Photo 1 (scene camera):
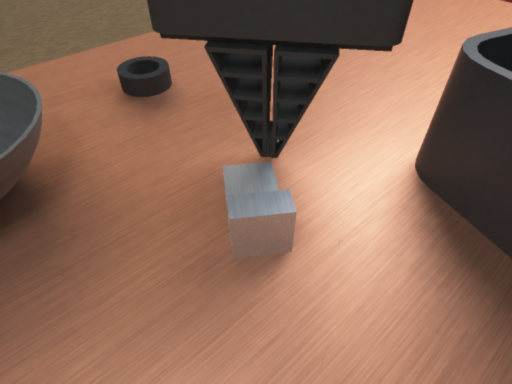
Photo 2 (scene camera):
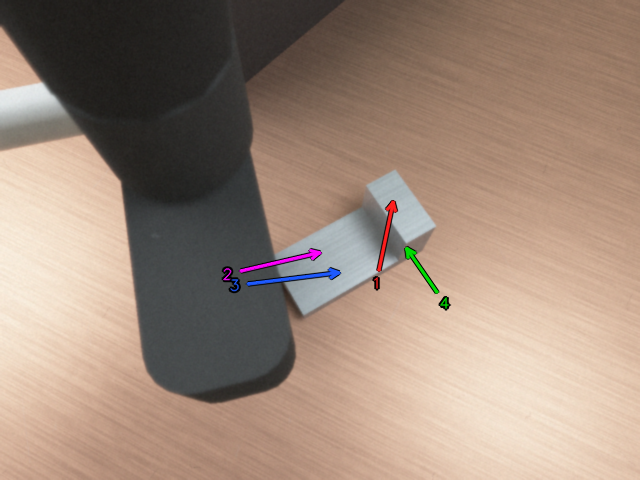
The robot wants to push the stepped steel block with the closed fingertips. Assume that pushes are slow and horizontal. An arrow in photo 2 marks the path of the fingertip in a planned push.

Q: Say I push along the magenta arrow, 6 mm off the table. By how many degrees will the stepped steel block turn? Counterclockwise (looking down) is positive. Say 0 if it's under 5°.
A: 0
